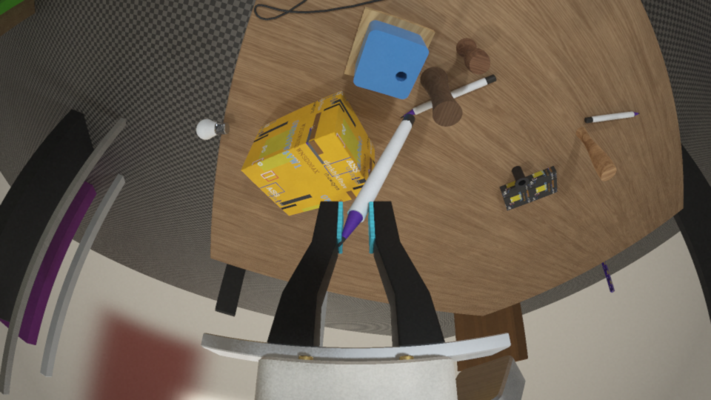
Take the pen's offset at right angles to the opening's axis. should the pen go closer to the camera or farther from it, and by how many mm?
closer to the camera, 6 mm
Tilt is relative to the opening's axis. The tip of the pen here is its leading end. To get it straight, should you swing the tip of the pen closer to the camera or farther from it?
closer
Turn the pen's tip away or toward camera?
toward
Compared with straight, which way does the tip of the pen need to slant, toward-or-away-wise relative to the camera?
Toward the camera
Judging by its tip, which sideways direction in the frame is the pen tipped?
Right
